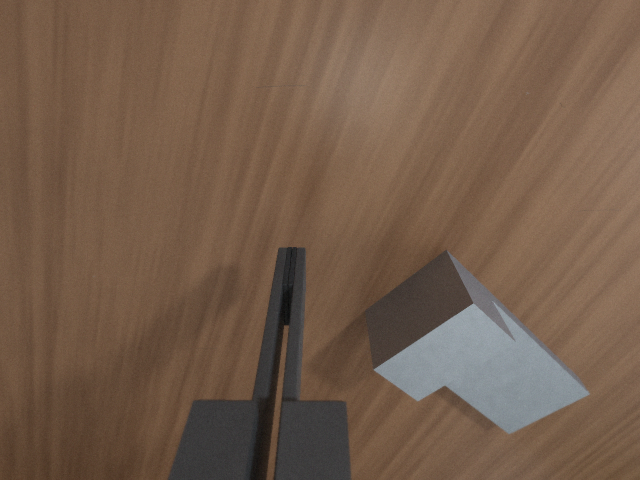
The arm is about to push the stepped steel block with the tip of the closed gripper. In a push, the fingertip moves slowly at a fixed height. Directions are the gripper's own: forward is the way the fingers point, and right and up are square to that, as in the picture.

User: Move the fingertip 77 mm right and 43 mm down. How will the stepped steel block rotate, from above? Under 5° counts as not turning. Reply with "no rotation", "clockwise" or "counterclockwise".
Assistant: clockwise

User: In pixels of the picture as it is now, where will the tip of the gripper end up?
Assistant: (470, 347)

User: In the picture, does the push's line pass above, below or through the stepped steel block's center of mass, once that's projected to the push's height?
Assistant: Above it
